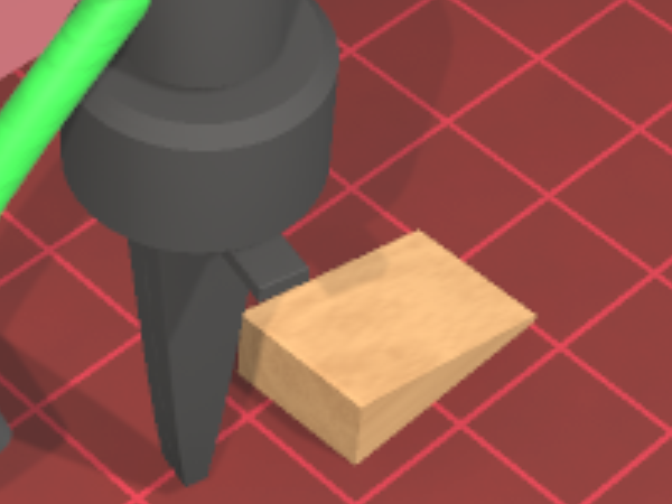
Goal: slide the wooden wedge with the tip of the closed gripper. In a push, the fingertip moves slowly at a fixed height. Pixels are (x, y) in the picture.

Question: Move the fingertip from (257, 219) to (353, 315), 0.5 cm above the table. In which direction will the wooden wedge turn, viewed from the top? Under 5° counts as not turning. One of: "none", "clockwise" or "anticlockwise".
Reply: clockwise
